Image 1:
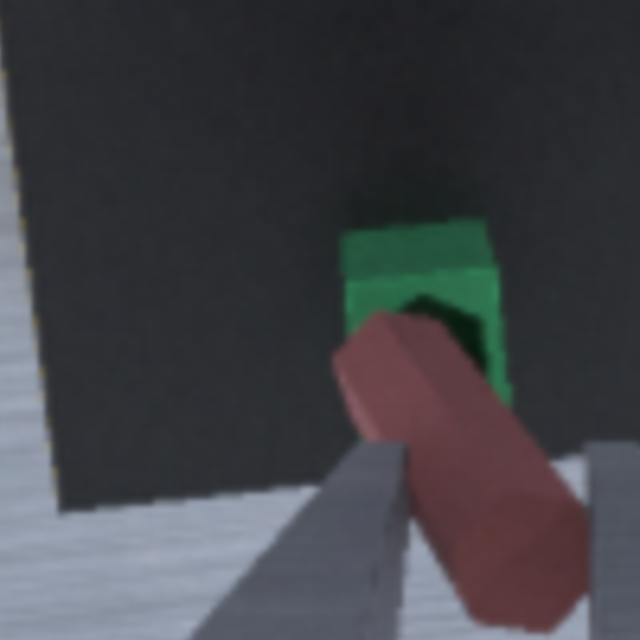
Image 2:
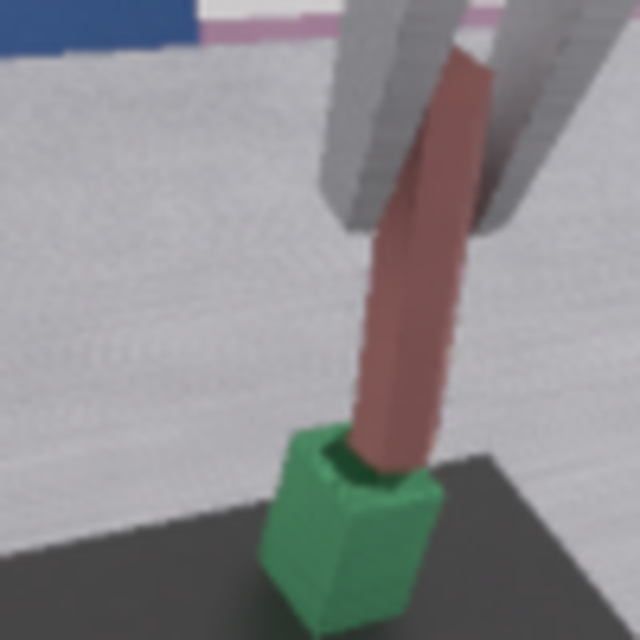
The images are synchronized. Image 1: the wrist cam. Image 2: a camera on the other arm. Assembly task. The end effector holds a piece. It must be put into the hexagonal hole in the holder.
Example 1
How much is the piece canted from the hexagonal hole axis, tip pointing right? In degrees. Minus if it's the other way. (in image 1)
-8.3

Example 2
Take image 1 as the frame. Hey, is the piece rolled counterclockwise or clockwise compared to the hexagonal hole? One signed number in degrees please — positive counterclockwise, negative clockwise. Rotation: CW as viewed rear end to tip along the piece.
11.8

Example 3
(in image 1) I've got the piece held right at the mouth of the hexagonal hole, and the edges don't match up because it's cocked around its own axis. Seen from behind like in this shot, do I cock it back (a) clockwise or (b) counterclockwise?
a

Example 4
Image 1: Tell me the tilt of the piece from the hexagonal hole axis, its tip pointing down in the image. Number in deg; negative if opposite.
-0.3
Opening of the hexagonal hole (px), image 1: (428, 359)
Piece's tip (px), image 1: (394, 368)
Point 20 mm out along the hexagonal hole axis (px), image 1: (438, 426)
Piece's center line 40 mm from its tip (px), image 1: (499, 522)
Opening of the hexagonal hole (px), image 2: (368, 459)
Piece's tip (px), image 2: (393, 442)
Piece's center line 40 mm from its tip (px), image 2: (434, 145)
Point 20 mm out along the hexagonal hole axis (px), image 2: (411, 319)
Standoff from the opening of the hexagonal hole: 2.1 mm
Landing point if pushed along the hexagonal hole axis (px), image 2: (389, 455)
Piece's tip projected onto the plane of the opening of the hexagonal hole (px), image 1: (394, 362)

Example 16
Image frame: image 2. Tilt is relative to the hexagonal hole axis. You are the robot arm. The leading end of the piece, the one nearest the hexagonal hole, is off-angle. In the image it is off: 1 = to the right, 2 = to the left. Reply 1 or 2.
1

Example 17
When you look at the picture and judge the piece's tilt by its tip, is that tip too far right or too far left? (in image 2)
The tip is too far right.
